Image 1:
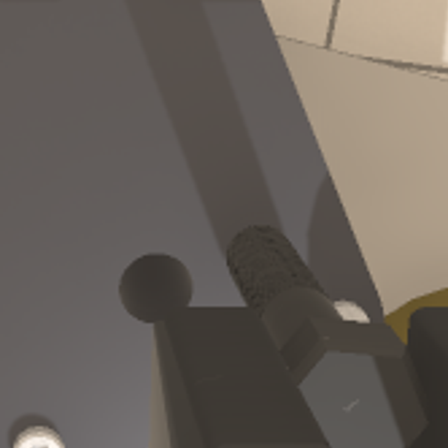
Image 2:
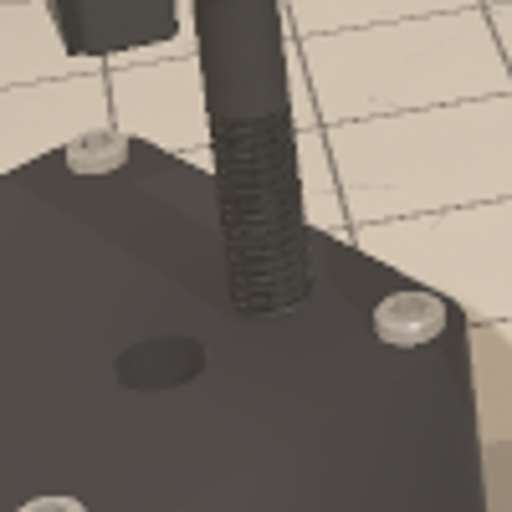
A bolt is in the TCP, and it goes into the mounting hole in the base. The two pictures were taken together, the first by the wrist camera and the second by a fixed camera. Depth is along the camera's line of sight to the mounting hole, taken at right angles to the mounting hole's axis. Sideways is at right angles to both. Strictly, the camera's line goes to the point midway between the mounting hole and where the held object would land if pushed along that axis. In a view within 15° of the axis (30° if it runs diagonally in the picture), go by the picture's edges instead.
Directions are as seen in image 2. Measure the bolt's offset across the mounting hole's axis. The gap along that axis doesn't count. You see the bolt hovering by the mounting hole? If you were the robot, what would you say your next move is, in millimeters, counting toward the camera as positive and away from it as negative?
+6.3 mm
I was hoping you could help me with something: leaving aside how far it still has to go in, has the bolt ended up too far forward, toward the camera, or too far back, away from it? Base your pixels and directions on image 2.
back
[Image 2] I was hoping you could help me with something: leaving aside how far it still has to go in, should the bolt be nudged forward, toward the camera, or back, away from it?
forward
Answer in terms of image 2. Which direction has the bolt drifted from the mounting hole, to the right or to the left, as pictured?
It has drifted to the right.
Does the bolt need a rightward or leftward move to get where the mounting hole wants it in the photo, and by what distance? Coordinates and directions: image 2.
Leftward, 10.9 mm
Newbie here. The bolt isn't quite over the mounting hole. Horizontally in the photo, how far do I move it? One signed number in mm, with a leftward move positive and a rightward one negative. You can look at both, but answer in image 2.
+10.9 mm
